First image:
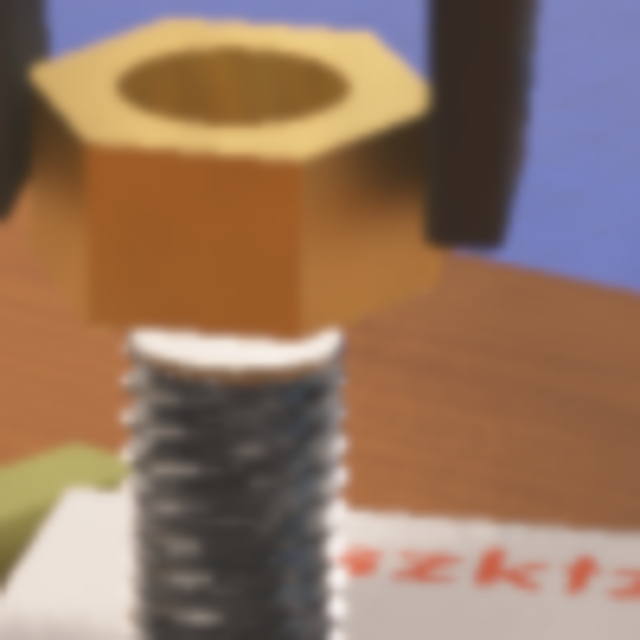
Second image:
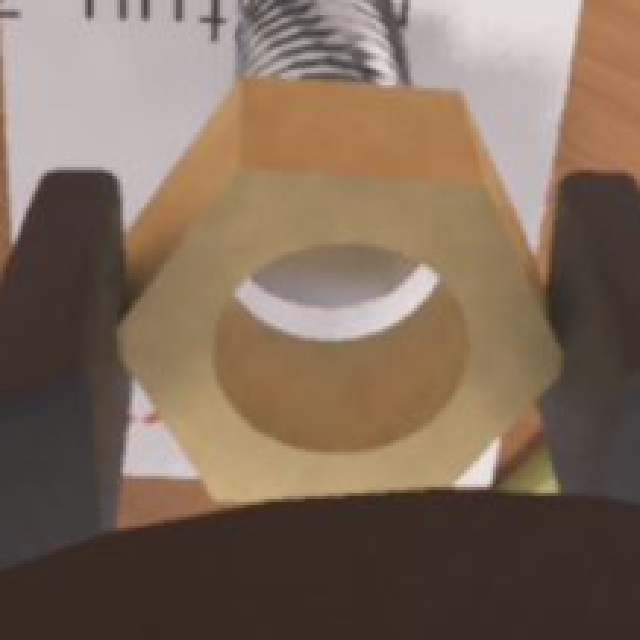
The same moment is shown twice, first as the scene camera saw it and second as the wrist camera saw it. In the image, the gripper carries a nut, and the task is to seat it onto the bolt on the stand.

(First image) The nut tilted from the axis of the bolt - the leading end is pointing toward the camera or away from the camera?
Away
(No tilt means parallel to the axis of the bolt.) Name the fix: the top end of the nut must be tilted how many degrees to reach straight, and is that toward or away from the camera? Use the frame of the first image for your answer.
5 degrees away from the camera
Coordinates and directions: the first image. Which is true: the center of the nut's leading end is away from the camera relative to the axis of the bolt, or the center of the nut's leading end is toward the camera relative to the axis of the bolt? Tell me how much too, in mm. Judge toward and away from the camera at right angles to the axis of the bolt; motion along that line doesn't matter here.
3.9 mm toward
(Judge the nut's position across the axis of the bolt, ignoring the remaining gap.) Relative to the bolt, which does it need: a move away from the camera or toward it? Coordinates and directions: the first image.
away
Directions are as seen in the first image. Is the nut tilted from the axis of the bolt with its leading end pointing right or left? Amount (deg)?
1 degree right
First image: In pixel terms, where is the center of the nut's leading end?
[233, 269]
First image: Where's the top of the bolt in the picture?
[235, 333]
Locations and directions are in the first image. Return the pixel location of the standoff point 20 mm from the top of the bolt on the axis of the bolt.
[238, 114]
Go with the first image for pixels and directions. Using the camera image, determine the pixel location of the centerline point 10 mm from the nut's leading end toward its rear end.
[233, 161]
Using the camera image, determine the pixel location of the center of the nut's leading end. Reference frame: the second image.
[333, 243]
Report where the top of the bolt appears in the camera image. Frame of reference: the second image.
[331, 233]
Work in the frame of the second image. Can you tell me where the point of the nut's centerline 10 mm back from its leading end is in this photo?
[337, 305]
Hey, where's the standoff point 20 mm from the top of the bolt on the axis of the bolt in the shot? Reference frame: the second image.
[340, 370]
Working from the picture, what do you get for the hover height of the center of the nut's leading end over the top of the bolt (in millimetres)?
7.1
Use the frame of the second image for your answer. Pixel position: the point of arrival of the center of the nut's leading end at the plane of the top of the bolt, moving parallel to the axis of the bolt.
[330, 199]
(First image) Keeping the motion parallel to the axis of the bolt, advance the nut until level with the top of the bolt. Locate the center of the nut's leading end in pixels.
[232, 347]
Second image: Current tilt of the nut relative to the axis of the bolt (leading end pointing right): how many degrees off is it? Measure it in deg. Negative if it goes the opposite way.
0
